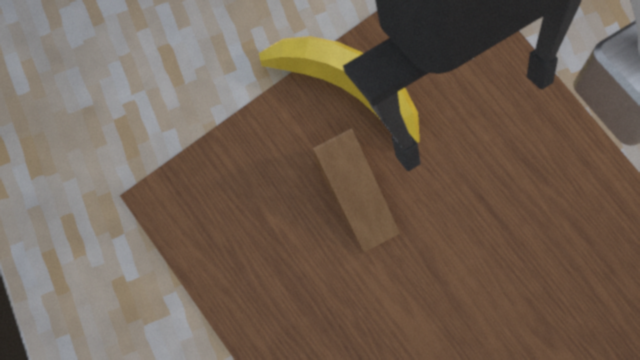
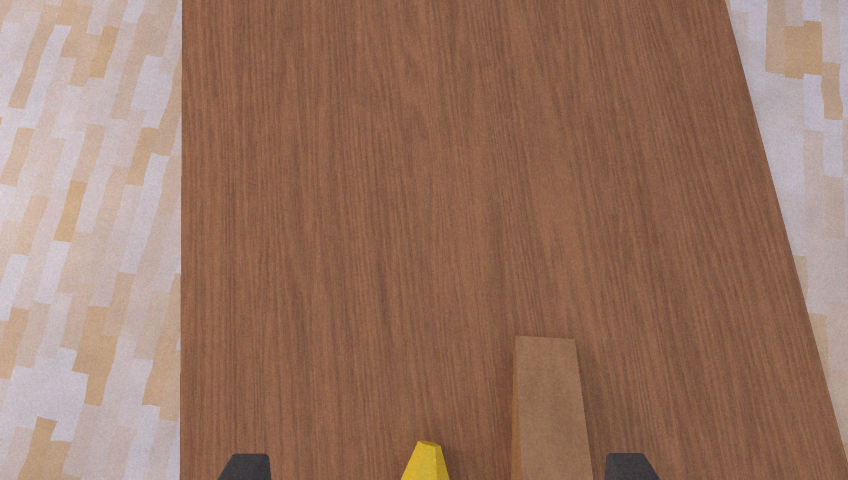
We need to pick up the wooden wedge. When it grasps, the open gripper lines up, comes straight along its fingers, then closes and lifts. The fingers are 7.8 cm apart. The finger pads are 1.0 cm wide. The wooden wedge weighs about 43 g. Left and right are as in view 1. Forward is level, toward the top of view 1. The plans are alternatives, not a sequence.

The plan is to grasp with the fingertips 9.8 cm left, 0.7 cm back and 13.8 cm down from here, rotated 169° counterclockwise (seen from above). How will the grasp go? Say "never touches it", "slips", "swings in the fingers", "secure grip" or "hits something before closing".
hits something before closing

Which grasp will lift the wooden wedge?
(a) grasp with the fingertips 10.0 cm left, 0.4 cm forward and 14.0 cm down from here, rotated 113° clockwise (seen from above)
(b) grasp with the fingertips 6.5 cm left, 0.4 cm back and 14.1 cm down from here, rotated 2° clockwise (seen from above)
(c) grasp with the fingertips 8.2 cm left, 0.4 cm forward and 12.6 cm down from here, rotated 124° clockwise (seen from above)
(b)

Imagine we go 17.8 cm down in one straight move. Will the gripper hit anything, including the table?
Yes.

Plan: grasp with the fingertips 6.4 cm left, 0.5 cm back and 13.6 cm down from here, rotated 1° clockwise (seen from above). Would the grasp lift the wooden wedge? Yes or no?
Yes

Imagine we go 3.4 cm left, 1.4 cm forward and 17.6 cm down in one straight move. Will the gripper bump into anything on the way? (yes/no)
yes

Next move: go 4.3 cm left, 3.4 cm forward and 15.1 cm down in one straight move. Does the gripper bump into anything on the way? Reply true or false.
true

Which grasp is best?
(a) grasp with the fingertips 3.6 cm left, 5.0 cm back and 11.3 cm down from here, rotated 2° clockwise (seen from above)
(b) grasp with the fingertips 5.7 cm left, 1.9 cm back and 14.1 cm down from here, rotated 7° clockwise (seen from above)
(b)

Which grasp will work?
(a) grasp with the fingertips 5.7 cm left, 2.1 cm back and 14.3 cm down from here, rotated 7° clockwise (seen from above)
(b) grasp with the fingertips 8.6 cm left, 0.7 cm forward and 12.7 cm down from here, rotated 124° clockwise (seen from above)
(a)

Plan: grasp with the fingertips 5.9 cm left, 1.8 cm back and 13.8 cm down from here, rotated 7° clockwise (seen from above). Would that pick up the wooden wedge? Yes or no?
Yes

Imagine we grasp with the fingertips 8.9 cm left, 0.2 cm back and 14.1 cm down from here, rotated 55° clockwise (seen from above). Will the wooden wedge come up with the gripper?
No.

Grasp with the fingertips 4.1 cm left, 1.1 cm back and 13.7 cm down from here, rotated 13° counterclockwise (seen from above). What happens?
It slips out as the fingers close.

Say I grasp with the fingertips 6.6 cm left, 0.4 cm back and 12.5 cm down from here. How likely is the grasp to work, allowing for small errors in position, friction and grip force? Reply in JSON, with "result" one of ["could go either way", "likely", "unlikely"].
{"result": "could go either way"}
